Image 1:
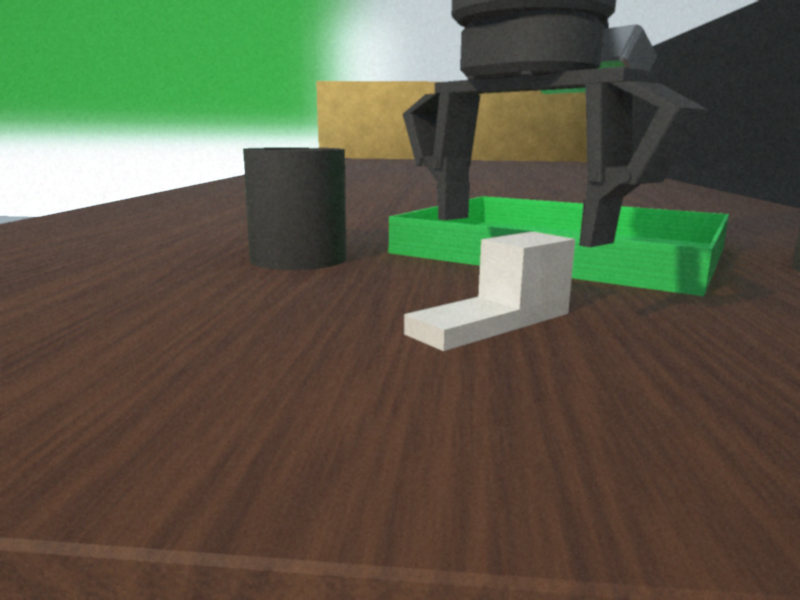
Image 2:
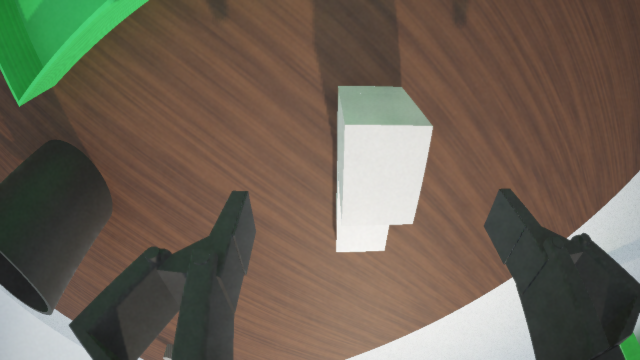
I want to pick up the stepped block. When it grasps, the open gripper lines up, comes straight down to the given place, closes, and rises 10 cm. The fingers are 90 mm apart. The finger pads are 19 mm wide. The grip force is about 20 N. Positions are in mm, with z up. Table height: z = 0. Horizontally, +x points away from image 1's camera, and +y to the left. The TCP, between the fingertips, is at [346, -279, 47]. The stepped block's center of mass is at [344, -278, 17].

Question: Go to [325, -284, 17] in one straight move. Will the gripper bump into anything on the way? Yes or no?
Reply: No
